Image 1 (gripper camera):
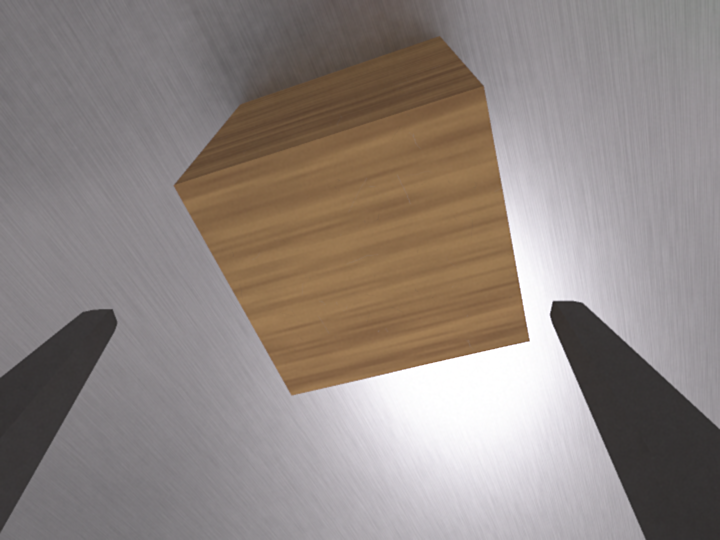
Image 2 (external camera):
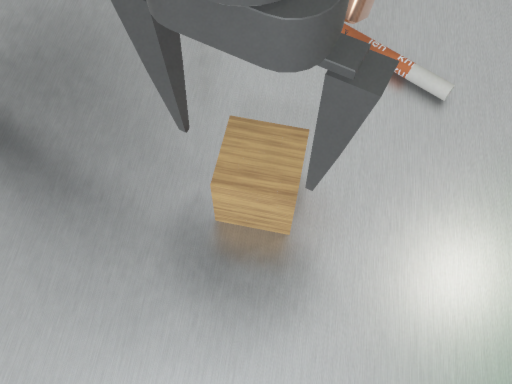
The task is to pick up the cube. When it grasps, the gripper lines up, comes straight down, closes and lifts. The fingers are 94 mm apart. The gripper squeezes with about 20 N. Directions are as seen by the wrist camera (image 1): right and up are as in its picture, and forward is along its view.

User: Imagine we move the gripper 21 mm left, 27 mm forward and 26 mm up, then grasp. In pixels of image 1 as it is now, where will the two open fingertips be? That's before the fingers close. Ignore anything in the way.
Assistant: (88, 209) and (433, 201)

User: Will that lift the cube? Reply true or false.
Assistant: false

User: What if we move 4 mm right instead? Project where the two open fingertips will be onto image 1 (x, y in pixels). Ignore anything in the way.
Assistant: (135, 315) and (571, 307)

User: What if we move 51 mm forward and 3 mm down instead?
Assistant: (193, 311) and (488, 305)

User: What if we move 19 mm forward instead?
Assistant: (151, 308) and (521, 301)

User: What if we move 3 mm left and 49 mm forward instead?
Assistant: (181, 301) and (479, 295)

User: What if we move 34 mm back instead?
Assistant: (3, 335) and (641, 324)

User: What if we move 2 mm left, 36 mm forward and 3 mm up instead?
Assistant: (169, 294) and (494, 288)
